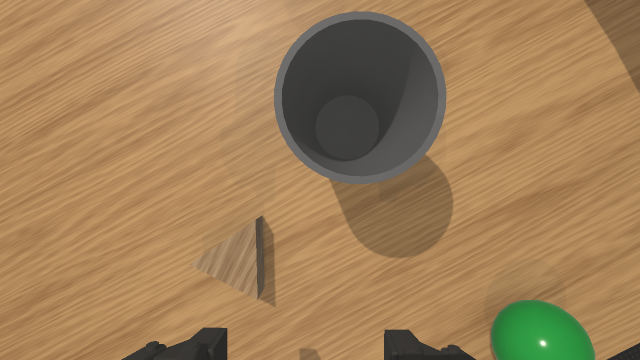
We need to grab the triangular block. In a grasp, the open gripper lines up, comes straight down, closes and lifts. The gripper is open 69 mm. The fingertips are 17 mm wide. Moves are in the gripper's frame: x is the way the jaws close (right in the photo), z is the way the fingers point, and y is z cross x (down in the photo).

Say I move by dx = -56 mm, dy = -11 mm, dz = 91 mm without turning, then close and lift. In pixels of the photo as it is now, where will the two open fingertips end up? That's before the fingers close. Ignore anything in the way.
(188, 264) and (283, 265)

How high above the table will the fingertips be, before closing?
8 mm

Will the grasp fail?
No

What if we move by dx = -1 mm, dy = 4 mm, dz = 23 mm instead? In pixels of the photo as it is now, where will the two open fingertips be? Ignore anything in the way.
(239, 329) and (374, 331)

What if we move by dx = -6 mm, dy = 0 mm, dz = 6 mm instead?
(218, 340) and (368, 341)

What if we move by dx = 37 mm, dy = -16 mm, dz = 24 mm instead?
(313, 292) and (449, 293)
